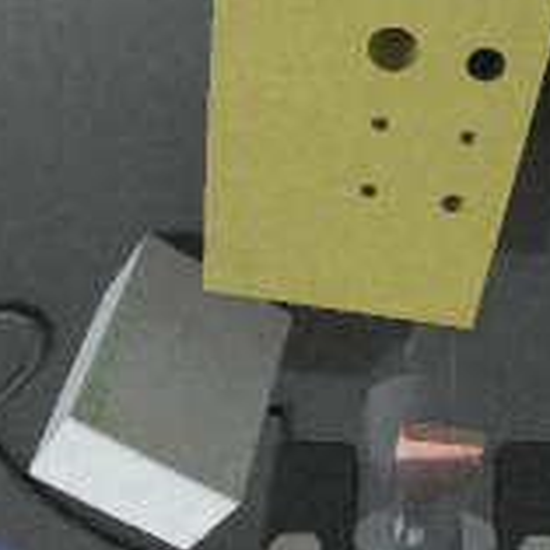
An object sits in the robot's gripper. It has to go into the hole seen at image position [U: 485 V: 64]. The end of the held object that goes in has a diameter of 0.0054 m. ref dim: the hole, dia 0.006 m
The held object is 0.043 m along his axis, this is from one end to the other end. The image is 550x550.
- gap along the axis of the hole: 57 mm
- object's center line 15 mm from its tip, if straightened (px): [426, 432]
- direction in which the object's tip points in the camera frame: [0.01, -0.79, 0.61]
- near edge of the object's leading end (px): [431, 322]
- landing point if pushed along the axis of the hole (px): [446, 72]

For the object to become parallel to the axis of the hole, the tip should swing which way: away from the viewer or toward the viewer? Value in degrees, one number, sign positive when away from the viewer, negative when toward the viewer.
6

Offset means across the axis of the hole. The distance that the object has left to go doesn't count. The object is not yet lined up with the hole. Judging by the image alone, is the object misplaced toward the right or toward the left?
Toward the left

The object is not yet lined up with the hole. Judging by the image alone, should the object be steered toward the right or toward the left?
Toward the right

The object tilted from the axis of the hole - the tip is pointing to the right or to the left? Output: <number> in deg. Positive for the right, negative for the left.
-1
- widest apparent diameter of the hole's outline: 38 px
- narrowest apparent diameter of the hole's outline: 31 px
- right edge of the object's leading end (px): [450, 334]
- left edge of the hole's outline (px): [467, 64]
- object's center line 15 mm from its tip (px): [428, 440]

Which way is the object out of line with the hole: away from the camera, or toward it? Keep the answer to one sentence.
It is out of line away from the camera.
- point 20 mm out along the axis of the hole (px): [485, 138]
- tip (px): [431, 334]
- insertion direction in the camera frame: [0.03, -0.73, 0.68]
